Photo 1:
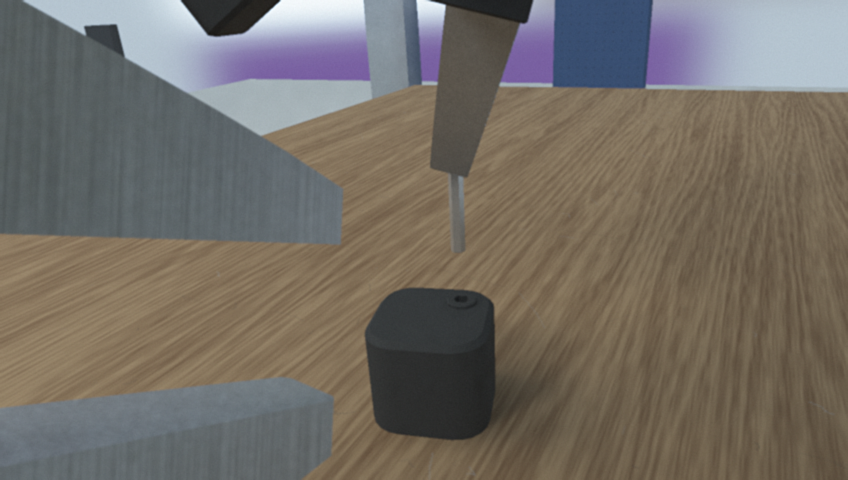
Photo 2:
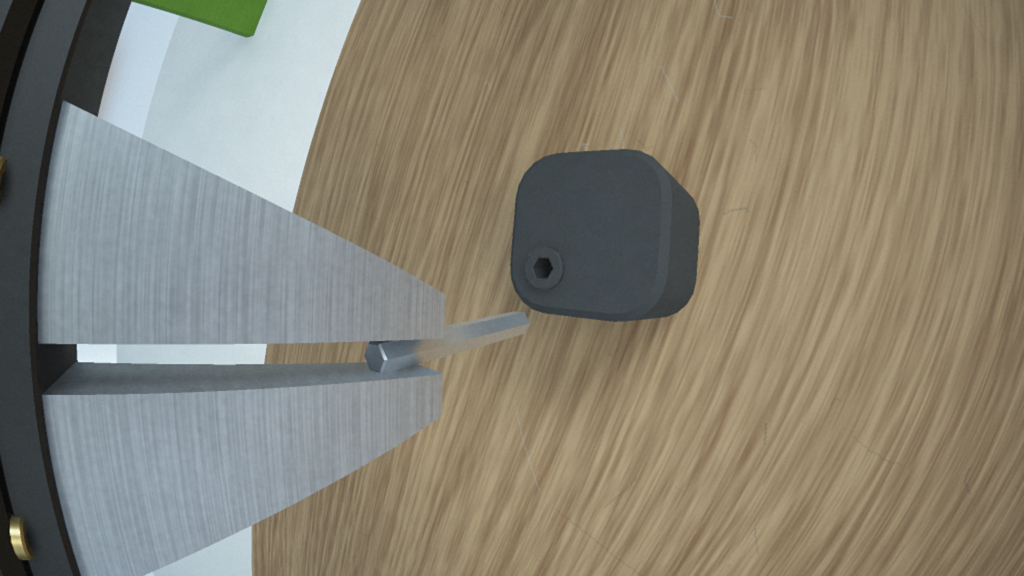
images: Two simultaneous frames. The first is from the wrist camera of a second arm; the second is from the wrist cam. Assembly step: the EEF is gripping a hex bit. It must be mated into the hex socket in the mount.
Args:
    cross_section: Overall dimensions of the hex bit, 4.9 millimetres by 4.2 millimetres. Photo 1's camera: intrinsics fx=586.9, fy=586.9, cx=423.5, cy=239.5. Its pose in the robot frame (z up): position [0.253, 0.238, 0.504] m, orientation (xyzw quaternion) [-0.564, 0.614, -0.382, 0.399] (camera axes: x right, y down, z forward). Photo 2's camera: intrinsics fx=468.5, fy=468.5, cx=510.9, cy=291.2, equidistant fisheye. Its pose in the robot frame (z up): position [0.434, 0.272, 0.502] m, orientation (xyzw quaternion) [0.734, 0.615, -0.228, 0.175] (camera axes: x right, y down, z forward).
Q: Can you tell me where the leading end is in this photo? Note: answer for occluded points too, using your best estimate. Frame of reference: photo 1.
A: (458, 251)

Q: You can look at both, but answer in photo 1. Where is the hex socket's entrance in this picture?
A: (461, 298)

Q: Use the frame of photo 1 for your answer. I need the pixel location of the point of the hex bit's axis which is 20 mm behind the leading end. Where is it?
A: (456, 192)

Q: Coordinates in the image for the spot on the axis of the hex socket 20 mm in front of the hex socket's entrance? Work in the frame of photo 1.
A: (459, 241)

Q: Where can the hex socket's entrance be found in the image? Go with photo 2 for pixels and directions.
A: (542, 268)

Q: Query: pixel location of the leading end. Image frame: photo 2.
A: (520, 322)

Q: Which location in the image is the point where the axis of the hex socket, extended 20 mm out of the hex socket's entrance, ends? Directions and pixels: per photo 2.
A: (487, 260)

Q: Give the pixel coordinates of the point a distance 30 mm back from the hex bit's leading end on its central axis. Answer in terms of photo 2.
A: (410, 349)

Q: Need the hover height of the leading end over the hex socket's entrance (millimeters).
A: 11.4 mm

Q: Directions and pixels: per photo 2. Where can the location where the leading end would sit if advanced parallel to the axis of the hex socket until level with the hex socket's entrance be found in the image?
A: (548, 320)

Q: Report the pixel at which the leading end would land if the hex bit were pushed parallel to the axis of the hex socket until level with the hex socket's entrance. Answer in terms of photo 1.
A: (459, 282)

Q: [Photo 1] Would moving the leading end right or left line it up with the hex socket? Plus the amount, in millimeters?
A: right, 0.5 mm

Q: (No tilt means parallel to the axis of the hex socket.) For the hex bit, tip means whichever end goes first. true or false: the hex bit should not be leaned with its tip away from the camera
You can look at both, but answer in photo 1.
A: false

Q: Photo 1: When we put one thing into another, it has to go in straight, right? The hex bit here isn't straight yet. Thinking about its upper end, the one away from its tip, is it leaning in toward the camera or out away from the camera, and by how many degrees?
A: Out away from the camera, 6 degrees.

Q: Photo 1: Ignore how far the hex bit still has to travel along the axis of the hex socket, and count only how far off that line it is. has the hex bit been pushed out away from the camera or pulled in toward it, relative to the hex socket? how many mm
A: pushed out away from the camera, 11.5 mm

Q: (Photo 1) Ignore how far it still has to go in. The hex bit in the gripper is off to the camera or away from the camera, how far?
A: Away from the camera, 11.5 mm.

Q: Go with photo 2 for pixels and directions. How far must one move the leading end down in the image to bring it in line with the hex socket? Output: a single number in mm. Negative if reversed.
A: -11.4
